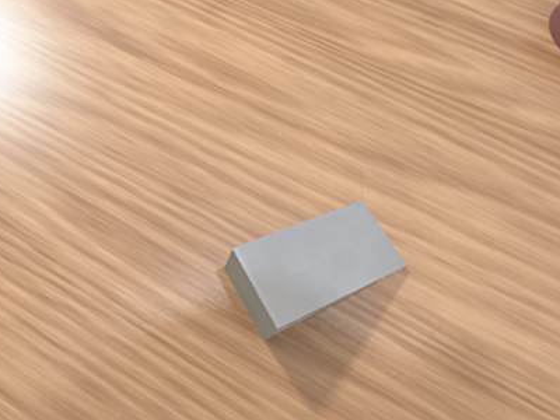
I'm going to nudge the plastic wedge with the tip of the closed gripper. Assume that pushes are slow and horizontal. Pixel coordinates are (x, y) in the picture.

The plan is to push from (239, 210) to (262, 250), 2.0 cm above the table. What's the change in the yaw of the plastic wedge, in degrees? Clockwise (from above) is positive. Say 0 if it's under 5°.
-10
